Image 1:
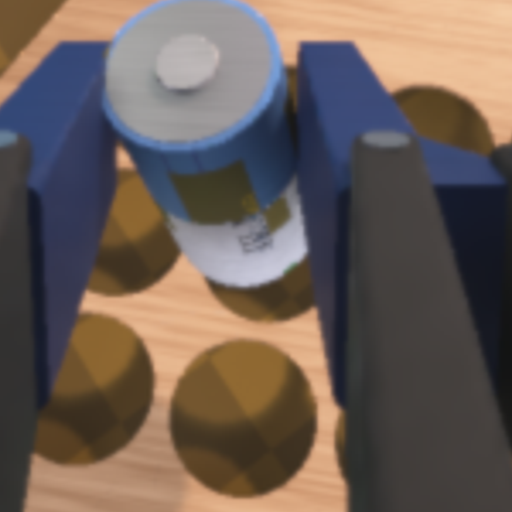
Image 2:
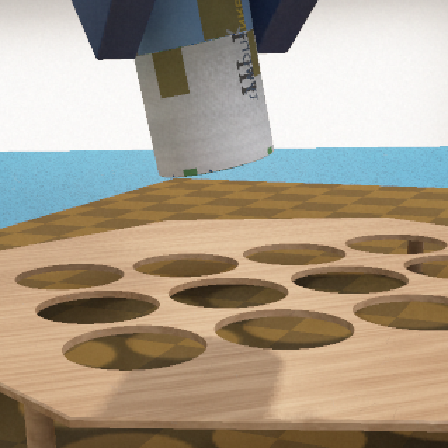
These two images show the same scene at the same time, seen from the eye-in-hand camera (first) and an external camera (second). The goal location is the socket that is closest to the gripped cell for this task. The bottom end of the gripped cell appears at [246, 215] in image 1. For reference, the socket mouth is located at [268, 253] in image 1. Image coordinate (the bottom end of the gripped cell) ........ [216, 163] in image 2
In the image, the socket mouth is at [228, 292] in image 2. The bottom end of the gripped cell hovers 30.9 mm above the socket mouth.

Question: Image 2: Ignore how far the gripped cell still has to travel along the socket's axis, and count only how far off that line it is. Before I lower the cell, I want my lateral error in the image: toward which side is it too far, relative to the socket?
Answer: The left.
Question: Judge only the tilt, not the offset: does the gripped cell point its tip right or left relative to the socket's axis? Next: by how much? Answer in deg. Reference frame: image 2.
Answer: right, 10.3°
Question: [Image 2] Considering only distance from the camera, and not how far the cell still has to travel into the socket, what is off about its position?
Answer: It is too close to the camera
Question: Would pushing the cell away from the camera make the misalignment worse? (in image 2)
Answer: No
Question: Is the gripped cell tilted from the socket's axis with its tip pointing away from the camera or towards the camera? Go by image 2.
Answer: away
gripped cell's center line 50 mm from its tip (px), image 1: [187, 66]
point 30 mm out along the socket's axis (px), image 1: [272, 199]
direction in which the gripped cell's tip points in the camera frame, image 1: [0.17, 0.59, 0.79]
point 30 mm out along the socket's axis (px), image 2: [226, 163]
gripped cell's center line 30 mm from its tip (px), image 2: [188, 22]
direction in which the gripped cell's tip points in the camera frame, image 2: [0.21, 0.92, 0.32]
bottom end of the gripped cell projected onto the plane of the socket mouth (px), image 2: [217, 298]
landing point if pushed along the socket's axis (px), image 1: [245, 270]
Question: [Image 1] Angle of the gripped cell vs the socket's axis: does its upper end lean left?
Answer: yes
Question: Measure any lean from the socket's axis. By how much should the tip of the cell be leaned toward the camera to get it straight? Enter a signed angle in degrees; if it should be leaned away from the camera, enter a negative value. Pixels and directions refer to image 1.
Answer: -2.6°
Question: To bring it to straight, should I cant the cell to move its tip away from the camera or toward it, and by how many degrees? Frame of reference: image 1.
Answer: Tip away from the camera, 2.6°
